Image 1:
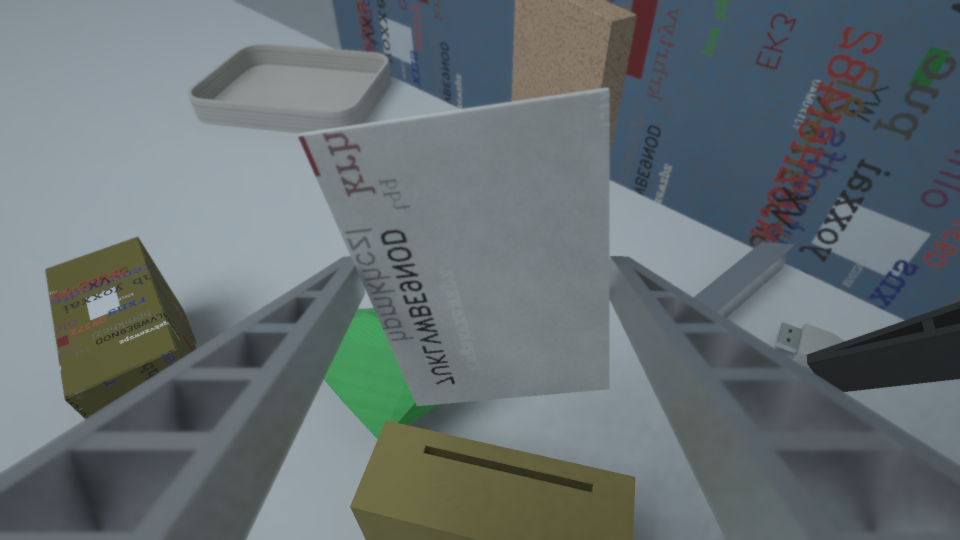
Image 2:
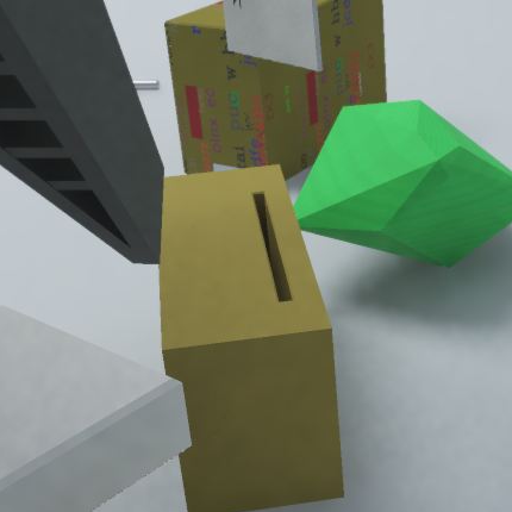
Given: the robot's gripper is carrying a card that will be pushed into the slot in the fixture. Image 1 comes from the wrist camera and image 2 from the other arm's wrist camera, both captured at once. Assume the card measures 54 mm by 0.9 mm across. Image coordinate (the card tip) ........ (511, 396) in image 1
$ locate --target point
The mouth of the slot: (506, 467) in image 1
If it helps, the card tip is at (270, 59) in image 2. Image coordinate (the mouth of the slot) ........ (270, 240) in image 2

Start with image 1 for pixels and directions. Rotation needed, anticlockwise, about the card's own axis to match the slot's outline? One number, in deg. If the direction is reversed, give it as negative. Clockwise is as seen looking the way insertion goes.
-13.5
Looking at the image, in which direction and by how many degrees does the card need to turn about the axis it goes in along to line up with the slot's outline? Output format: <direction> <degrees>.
clockwise 13.5
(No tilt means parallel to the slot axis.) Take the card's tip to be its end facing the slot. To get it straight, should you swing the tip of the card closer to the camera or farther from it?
farther
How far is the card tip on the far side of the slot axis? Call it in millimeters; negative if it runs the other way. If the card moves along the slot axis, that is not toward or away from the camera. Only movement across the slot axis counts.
3.4
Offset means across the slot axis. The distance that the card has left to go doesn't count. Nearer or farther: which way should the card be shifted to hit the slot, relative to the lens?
Nearer
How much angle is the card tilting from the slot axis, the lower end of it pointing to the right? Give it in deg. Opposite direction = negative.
9.1
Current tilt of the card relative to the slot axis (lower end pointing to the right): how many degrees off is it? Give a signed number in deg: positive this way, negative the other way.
9.1
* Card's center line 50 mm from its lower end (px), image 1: (482, 266)
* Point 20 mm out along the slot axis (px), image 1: (508, 438)
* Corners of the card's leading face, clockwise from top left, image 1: (422, 403), (603, 387), (604, 390), (421, 406)
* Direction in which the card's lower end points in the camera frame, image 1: [0.16, 0.73, 0.67]
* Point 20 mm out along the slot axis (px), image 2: (261, 149)
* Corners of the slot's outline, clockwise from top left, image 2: (252, 192), (263, 191), (292, 299), (279, 301)
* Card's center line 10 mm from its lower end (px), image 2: (264, 5)
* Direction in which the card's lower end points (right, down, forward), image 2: [0.08, 0.94, 0.34]
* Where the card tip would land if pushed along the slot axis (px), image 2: (286, 238)
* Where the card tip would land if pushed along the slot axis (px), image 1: (507, 457)
